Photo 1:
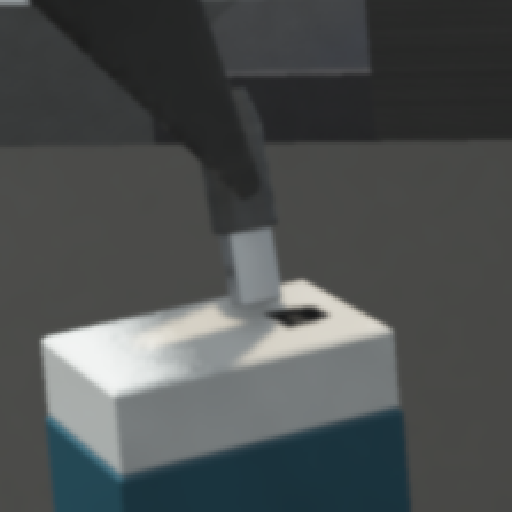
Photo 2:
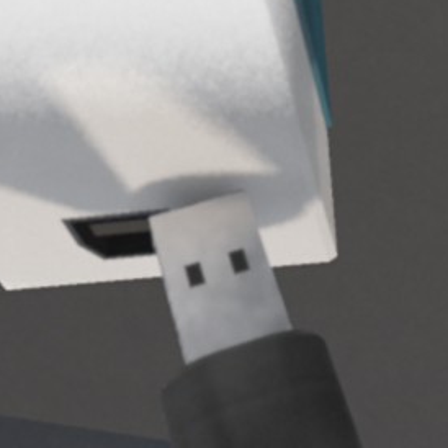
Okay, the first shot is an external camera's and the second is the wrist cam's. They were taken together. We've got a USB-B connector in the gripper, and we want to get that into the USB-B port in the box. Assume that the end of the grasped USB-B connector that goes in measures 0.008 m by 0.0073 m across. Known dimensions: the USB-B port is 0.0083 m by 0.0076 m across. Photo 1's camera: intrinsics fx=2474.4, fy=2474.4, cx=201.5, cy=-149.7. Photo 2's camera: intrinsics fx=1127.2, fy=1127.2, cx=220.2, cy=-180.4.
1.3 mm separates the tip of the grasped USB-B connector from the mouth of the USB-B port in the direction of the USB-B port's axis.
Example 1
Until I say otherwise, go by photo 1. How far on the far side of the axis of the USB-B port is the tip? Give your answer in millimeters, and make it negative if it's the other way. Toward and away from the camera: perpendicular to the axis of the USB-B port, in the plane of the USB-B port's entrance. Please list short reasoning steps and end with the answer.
Photo 1: tip at (257, 302), USB-B port at (299, 315)
Photo 2: tip at (198, 222), USB-B port at (127, 235)
Let g be the gap along the axis, d the offset away from photo 1's camera, and s the offset to the right in photo 1
s ≈ -6.6 mm
In photo 1 it looks 2.7 mm out along the axis: 0.95 g + 0.32 d = 2.7
In photo 2 it looks 5.8 mm across the axis (right is positive): 0.99 d - 0.15 s = 5.8
Solving: g = 1.2 mm, d = 4.9 mm
=> 4.9
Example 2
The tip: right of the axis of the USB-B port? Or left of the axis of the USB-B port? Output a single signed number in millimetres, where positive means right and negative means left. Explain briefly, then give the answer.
Tip at (257, 302), USB-B port at (299, 315)
Gap along the axis ≈ 1.3 mm
Pushed straight in, it lands at (258, 309)
Its miss has a component of 40.3 px left
Scale that way ≈ 6.07 px/mm
Offset = 40.3 / 6.07 = 6.6 mm
=> -6.6
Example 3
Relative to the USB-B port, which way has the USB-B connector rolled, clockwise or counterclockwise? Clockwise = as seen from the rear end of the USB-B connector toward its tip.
clockwise
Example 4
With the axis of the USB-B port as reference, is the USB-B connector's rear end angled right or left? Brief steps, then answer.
Tip at (257, 302)
10 mm back along its center line: (247, 241)
If it were straight, that would be at (252, 243)
The difference has a component of 5.3 px left
At about 6.03 px/mm, that's 5.3 / 6.03 = 0.9 mm
Its rear end leans asin(0.9 / 10) = 5° that way, so its tip points right
=> left
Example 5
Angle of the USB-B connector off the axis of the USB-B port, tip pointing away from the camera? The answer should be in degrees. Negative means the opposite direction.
-15
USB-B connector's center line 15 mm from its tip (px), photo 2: (254, 408)
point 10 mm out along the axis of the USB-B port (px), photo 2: (121, 356)
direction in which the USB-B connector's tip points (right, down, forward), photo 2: [-0.29, -0.67, 0.69]
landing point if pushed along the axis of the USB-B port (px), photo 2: (198, 207)
